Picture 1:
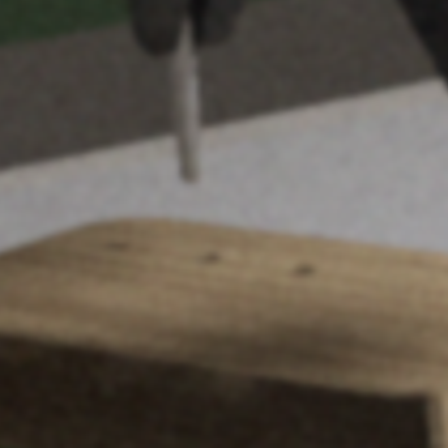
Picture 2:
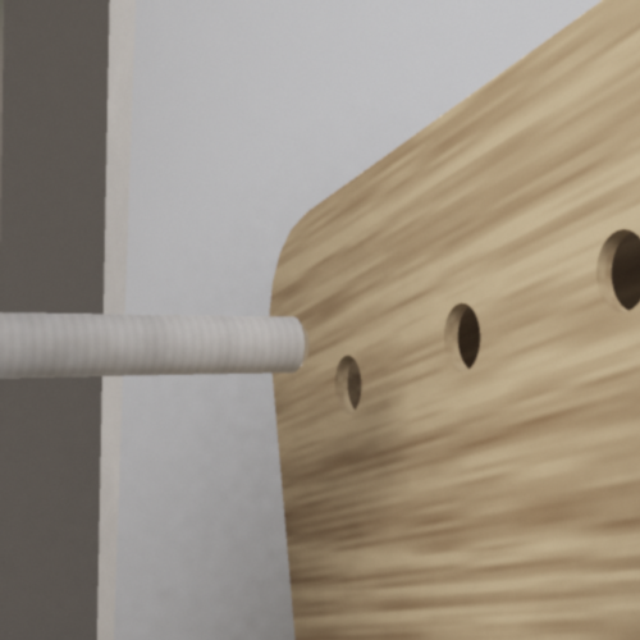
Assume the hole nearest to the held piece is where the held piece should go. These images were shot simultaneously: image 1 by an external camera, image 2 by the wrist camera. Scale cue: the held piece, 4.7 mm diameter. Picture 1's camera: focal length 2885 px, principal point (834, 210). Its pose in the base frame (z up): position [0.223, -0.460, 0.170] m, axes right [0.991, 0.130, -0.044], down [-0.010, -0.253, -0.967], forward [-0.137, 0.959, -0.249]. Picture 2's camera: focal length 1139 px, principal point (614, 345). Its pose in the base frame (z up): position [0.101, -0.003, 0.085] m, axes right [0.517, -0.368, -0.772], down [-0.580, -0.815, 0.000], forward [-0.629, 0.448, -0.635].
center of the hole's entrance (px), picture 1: (204, 259)
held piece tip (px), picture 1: (193, 180)
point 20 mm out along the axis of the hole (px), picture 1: (194, 157)
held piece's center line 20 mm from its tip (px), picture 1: (182, 77)
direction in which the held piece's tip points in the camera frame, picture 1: [0.05, 0.97, 0.25]
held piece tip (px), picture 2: (301, 344)
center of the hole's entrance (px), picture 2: (461, 337)
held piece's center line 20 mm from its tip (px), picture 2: (39, 345)
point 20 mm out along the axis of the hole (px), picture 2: (249, 336)
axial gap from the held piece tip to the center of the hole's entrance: 16 mm
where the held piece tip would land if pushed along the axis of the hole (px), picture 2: (460, 344)
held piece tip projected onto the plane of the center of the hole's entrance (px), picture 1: (201, 259)
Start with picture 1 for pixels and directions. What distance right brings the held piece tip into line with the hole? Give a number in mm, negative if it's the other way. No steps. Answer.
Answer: +1
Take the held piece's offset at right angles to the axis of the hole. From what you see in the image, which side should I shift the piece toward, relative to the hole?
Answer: The right
